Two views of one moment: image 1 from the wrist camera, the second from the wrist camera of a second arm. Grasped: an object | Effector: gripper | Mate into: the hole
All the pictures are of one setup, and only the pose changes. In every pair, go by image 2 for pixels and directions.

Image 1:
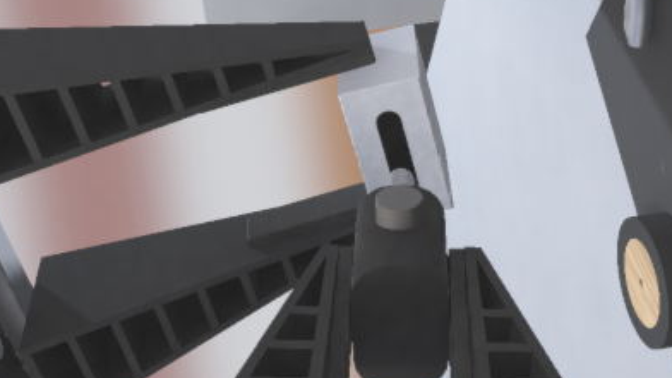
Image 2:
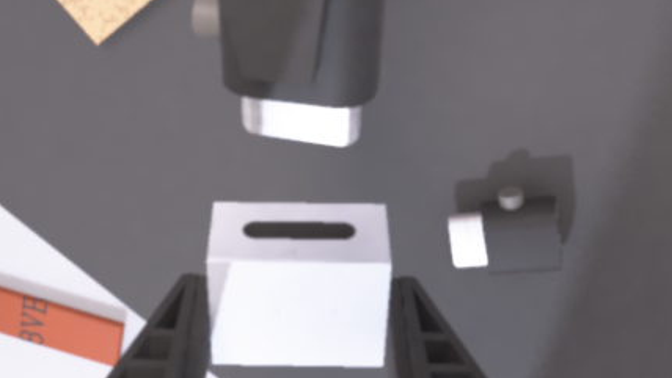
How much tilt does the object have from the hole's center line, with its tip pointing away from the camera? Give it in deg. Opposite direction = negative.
3

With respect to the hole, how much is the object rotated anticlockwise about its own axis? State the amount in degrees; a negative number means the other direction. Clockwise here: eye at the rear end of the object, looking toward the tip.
-12

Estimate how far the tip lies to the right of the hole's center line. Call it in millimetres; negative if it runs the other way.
0.1

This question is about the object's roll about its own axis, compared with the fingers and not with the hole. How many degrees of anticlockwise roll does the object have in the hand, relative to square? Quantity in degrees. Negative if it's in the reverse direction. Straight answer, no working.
2

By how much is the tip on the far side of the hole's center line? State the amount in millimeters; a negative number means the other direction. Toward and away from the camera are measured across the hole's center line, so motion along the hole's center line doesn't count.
0.0

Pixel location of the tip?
(300,131)

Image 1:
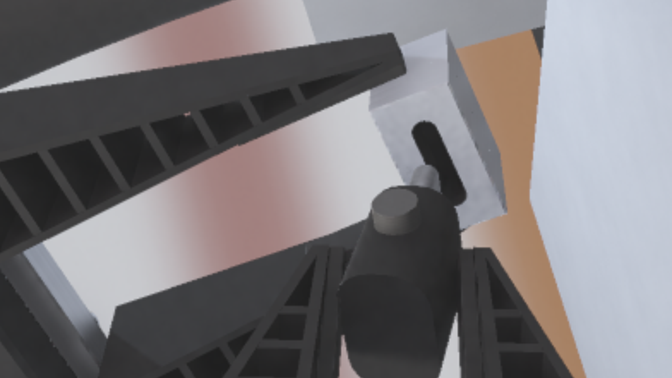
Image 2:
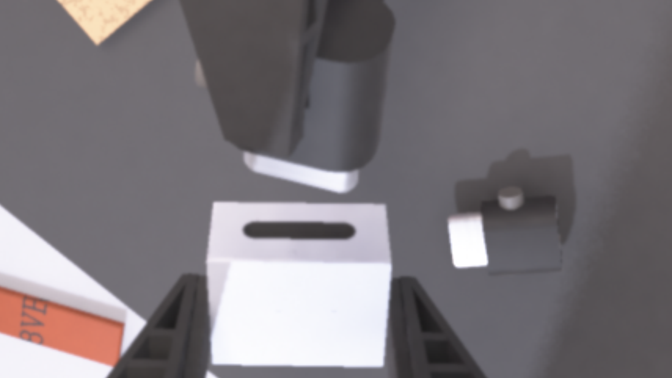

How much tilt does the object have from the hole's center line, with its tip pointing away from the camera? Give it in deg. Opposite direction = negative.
13

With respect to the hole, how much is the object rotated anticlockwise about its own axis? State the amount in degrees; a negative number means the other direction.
-16

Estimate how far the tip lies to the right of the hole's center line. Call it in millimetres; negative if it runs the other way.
0.1

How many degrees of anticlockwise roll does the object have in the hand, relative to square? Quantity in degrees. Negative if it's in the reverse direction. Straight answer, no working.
8

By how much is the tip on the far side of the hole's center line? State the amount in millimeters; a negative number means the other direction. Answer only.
-1.8

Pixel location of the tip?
(300,172)
